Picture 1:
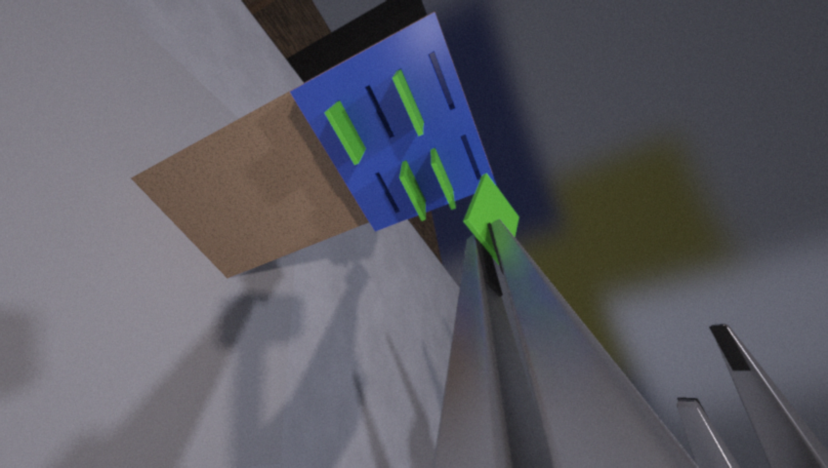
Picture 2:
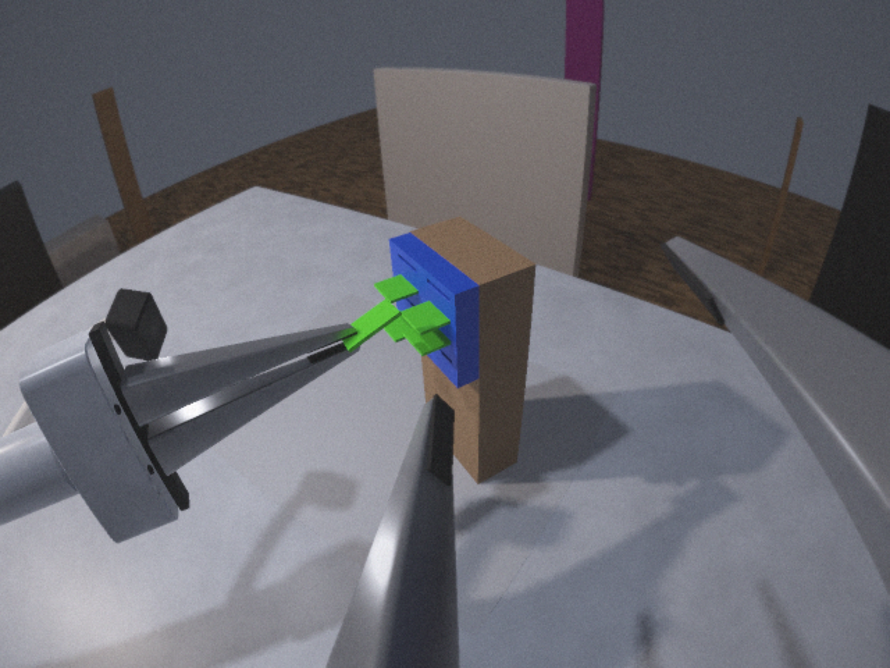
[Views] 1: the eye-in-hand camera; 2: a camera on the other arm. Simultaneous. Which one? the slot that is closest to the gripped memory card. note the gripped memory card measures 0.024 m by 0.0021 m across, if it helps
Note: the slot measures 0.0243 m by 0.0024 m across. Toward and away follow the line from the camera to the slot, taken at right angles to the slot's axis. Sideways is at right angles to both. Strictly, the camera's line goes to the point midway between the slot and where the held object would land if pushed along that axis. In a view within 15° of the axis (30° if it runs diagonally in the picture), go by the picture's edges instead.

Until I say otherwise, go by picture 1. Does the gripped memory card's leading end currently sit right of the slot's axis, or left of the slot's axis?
Right
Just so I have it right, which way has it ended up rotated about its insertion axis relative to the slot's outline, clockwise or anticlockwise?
Anticlockwise
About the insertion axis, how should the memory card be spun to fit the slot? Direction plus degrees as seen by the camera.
CW 15.8°
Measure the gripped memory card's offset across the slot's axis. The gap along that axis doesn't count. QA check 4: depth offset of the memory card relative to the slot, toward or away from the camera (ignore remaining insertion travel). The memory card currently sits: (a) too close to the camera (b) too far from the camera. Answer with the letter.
b
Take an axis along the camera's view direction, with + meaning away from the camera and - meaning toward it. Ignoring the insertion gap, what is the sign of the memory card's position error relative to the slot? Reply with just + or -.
+
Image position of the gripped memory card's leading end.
x=500, y=196
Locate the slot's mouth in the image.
x=471, y=158
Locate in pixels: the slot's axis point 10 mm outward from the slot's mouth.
x=474, y=166
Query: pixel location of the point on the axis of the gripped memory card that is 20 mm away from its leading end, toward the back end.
x=492, y=225
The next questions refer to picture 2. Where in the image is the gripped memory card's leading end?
x=393, y=306
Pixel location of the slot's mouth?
x=437, y=290
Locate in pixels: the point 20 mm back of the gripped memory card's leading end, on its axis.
x=362, y=329
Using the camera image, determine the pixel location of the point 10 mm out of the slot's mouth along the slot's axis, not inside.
x=422, y=295
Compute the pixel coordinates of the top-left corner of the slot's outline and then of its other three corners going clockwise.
x=426, y=278, x=449, y=298, x=449, y=301, x=427, y=282
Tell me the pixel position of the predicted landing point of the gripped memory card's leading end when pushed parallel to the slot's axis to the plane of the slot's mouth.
x=445, y=287
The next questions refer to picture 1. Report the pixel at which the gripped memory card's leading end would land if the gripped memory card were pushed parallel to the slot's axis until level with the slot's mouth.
x=489, y=168
